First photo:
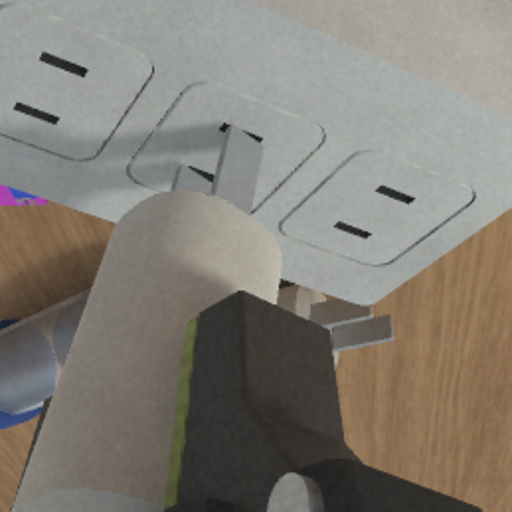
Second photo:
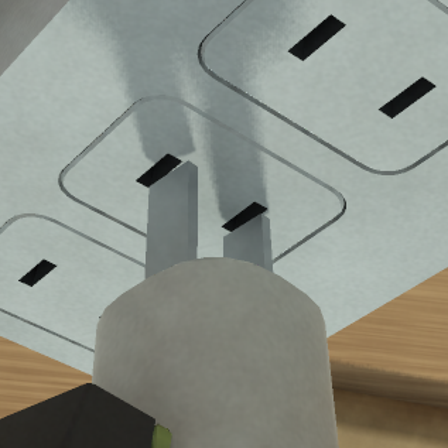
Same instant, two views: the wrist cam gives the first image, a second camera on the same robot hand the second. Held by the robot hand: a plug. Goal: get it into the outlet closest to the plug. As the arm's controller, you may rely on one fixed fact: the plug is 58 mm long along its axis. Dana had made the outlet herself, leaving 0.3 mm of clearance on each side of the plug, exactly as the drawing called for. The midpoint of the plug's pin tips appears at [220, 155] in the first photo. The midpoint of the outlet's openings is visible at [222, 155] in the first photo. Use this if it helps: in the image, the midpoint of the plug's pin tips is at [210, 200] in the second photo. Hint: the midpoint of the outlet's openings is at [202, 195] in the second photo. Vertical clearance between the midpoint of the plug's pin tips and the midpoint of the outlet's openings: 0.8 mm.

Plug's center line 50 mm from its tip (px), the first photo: [137, 485]
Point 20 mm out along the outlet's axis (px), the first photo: [209, 269]
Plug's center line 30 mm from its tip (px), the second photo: [213, 430]
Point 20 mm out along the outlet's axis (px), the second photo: [177, 342]
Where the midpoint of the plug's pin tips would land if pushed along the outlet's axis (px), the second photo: [211, 195]
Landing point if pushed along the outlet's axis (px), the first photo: [220, 151]
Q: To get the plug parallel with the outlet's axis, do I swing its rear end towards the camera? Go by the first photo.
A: No
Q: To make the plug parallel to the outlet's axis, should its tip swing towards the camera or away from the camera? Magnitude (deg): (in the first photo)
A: Towards, 7°
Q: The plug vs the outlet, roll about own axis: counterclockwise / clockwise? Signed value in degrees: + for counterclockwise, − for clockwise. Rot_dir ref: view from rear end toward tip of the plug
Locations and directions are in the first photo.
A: -11
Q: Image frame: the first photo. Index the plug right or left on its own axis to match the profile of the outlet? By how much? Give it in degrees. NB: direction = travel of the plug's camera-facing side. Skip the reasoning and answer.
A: Left, 11°
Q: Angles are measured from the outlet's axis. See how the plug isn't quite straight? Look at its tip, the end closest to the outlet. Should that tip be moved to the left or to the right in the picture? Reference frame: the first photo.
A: Left
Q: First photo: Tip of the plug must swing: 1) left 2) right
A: 1
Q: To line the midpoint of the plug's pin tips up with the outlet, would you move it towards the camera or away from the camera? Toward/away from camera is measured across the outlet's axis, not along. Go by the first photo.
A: Away
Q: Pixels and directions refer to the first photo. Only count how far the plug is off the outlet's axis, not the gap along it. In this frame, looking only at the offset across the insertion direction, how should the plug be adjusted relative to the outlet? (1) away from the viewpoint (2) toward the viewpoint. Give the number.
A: 1
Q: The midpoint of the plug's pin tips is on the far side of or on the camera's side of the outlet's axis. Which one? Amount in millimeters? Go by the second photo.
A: Camera's side, 0.2 mm
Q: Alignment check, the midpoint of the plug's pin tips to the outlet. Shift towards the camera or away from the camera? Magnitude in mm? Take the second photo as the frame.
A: Away, 0.2 mm
